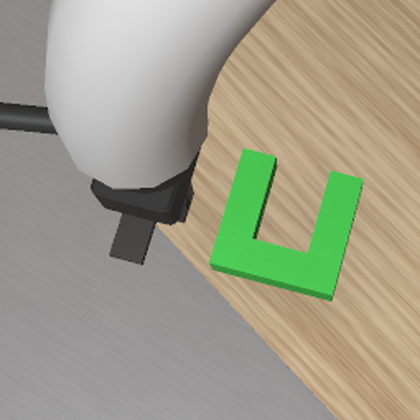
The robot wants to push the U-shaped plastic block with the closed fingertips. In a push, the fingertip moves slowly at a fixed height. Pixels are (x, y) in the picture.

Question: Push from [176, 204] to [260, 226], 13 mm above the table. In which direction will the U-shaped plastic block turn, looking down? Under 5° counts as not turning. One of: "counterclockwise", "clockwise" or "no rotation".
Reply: no rotation
